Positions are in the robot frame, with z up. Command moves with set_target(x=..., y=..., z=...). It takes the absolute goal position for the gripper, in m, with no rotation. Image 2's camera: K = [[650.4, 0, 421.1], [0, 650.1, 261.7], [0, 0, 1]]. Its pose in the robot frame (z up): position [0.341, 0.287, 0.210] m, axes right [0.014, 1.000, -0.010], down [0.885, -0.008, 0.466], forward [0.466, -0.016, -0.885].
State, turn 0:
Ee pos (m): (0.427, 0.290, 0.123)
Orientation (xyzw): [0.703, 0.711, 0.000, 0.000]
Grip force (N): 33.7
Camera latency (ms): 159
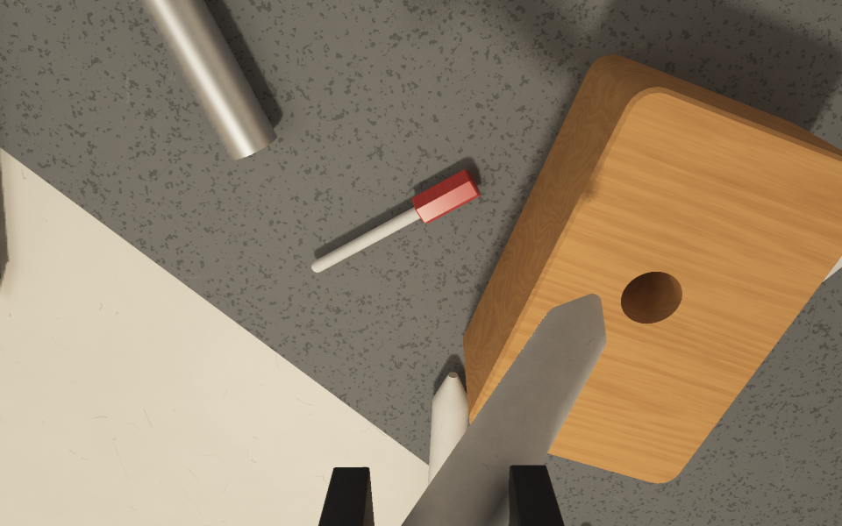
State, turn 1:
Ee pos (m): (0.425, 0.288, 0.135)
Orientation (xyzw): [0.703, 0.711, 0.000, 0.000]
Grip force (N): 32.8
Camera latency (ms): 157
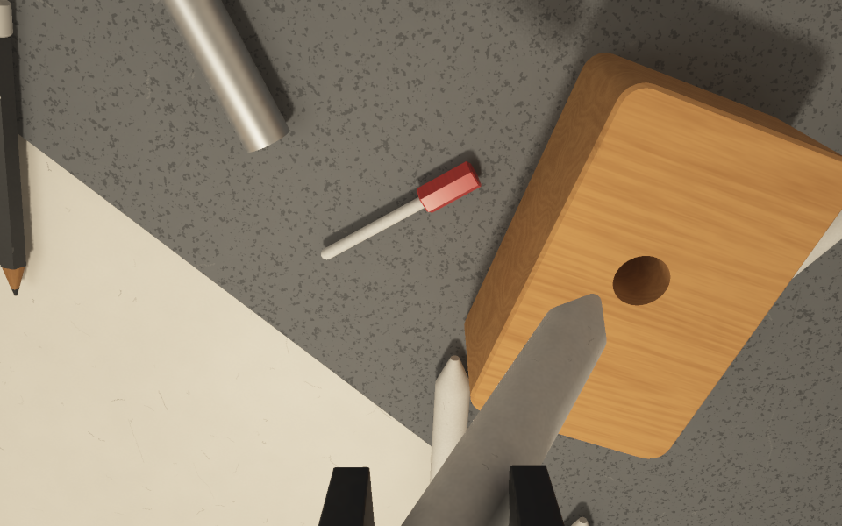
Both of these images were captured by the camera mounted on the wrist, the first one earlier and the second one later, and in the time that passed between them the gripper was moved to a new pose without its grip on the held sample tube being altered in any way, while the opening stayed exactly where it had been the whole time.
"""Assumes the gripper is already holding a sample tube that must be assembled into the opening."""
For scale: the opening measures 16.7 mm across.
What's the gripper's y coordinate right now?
0.288
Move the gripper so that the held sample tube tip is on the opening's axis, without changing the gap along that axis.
set_target(x=0.443, y=0.313, z=0.135)
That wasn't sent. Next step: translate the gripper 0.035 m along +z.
set_target(x=0.425, y=0.288, z=0.170)
